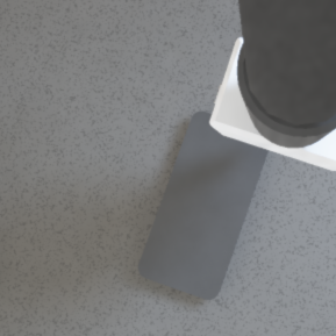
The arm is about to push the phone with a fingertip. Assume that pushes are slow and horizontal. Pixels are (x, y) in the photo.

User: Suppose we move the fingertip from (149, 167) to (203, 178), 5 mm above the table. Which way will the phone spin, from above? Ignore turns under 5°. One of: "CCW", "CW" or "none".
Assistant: CW
